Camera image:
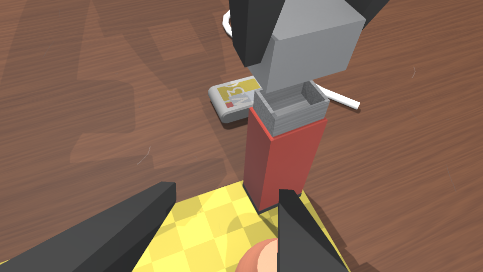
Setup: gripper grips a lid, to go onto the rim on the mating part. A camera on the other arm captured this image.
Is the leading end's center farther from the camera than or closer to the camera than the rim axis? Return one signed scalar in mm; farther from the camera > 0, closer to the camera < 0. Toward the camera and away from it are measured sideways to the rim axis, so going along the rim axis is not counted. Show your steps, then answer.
Leading end at (289, 60), rim at (292, 95)
Gap along the axis ≈ 30.3 mm
Pushed straight on, it lands at (280, 109)
Its miss has a component of 16.5 px closer to the camera
Scale that way ≈ 1.44 px/mm
Offset = 16.5 / 1.44 = 11.5 mm
Final answer: -11.5
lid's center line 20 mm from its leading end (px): (299, 17)
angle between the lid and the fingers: 14°
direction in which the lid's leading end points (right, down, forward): [-0.08, 0.61, 0.79]
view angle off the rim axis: 46°
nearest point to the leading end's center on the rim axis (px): (302, 45)
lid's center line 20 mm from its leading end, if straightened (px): (297, 17)
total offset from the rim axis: 12.2 mm
